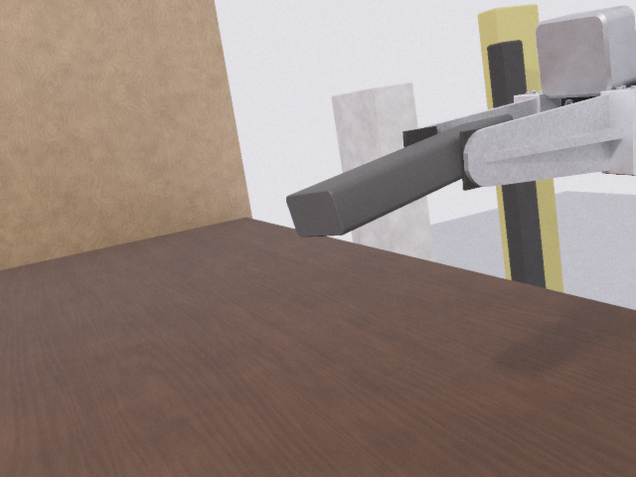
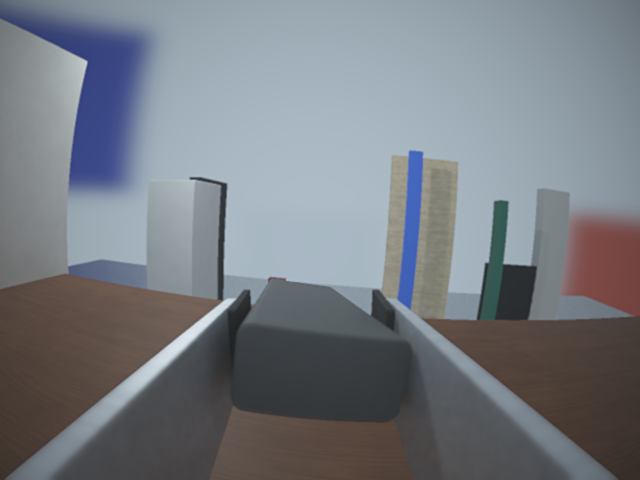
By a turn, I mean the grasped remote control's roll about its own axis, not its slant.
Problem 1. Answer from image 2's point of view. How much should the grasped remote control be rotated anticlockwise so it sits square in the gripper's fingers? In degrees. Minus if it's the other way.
8
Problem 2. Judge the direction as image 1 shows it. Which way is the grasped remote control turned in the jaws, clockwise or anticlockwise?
anticlockwise
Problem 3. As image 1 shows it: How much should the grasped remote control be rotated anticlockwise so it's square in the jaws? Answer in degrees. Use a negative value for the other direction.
-8
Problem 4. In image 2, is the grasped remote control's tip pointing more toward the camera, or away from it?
away
